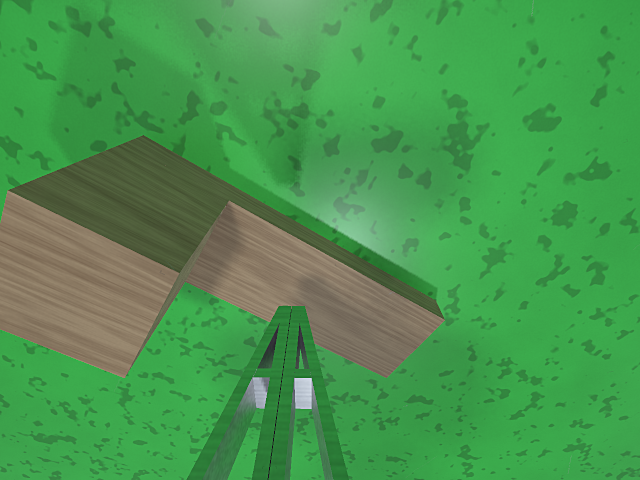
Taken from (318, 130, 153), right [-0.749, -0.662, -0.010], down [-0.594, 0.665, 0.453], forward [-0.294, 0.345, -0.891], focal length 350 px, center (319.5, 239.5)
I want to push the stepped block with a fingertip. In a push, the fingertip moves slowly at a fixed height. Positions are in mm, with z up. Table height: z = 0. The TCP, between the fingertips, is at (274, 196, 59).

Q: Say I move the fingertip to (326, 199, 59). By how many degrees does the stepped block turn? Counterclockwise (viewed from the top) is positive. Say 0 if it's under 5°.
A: 15

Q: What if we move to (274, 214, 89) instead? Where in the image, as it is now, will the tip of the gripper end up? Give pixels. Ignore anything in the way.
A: (243, 424)

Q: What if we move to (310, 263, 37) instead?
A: (133, 332)

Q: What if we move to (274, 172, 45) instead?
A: (339, 252)

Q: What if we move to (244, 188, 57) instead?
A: (370, 346)
